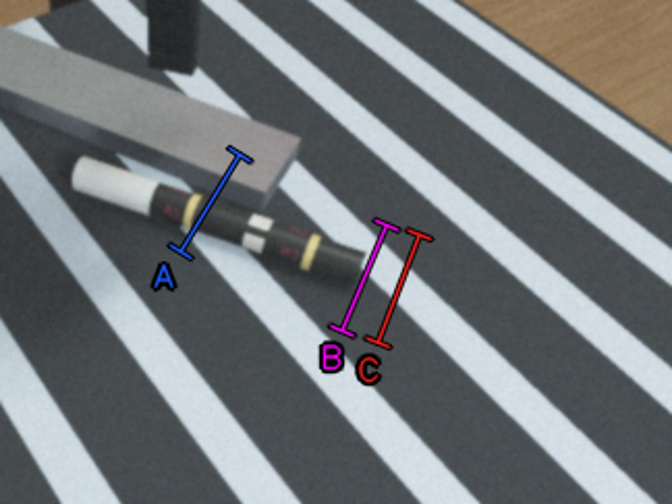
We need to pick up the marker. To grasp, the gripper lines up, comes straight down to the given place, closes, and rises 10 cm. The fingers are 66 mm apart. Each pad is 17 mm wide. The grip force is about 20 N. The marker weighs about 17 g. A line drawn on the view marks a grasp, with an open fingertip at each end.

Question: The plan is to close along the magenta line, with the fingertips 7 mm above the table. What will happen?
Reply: It's held firmly, and lifts cleanly.
